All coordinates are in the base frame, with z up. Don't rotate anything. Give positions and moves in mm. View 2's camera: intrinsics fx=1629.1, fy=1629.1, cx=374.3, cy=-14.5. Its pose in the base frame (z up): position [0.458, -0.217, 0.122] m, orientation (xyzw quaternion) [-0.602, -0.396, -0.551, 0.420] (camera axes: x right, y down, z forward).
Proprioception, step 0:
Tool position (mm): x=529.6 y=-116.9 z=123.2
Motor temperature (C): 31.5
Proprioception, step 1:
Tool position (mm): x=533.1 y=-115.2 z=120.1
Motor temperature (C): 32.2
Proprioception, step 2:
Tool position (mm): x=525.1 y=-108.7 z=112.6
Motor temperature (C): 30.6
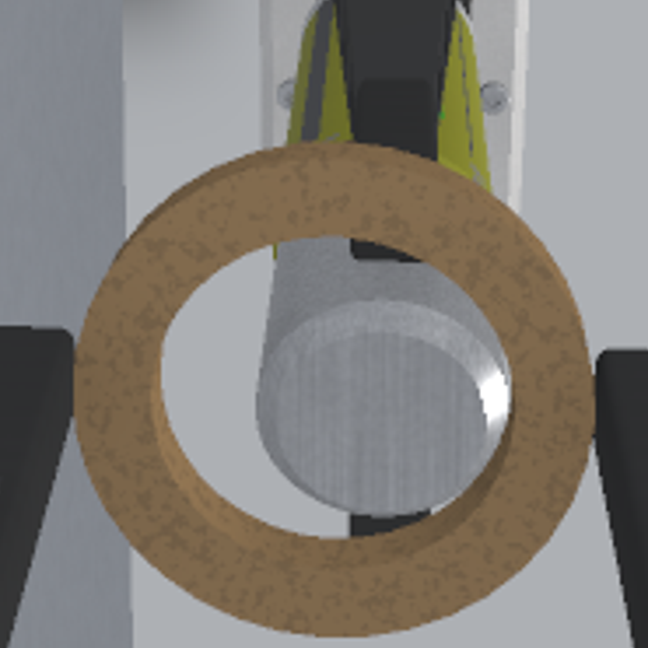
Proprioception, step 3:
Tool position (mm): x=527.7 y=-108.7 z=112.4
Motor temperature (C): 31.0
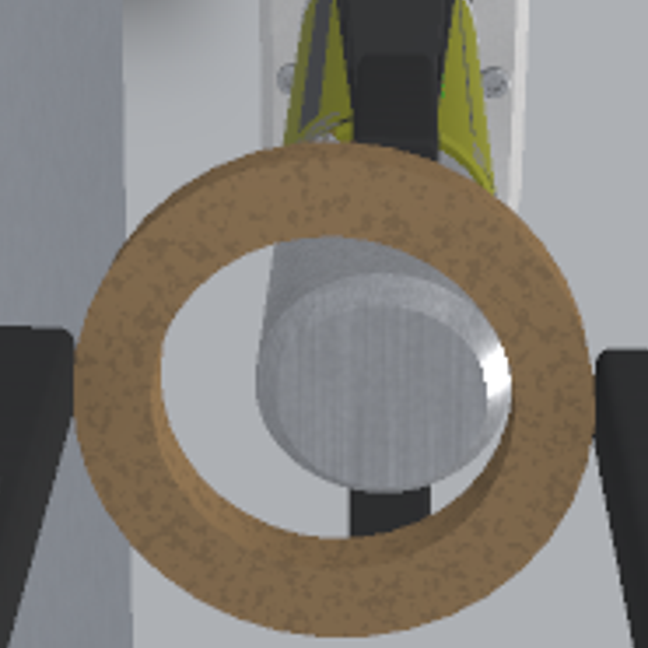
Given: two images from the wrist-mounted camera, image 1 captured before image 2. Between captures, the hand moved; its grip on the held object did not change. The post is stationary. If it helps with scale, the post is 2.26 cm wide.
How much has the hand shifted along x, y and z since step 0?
x=-1.9 y=8.2 z=-10.8
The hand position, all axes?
x=527.7 y=-108.7 z=112.4
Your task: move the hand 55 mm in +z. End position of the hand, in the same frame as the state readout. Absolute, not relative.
x=527.7 y=-108.7 z=167.4
